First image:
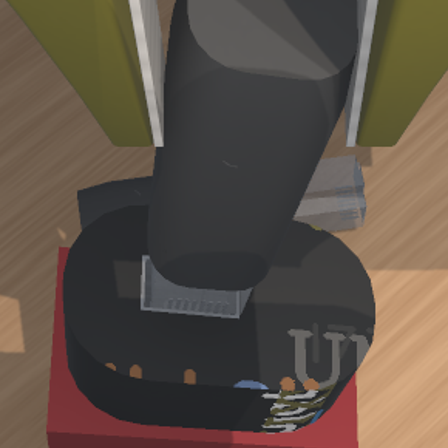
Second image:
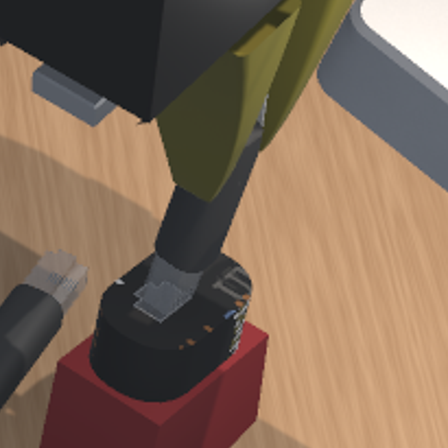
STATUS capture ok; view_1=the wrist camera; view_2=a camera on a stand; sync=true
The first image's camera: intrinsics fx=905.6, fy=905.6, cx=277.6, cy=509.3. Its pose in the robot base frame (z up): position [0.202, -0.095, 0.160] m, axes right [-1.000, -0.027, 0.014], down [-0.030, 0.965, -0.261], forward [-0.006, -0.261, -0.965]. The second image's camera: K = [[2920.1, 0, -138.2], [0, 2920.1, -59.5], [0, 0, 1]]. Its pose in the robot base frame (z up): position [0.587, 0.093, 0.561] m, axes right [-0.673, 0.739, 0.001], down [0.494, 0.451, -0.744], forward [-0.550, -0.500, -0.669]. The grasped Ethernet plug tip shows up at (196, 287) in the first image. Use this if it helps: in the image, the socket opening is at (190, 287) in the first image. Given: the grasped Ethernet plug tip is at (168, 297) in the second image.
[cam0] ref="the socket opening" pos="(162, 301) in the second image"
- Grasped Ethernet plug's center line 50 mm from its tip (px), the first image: (266, 33)
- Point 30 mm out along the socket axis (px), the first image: (222, 139)
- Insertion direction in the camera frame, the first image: [-0.20, 0.26, 0.95]
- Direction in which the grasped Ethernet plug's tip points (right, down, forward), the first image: [-0.19, 0.15, 0.97]
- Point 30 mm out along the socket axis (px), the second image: (186, 199)
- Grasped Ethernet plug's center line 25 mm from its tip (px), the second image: (197, 219)
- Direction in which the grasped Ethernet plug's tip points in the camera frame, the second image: [-0.20, 0.77, 0.60]
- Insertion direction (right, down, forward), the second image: [-0.12, 0.82, 0.55]
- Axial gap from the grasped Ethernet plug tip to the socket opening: 1.5 mm
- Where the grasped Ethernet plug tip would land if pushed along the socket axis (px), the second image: (167, 301)
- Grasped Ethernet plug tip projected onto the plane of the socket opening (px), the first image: (195, 293)
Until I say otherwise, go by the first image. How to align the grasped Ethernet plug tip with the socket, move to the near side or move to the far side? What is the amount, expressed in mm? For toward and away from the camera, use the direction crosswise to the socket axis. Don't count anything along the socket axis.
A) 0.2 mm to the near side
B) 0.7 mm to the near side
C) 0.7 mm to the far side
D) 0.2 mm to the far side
C
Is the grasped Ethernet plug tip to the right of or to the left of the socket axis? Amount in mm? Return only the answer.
Right, 0.7 mm
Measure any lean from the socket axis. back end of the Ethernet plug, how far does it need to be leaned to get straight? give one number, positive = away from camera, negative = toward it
+6°
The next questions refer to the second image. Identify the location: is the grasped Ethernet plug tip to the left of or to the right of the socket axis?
Right
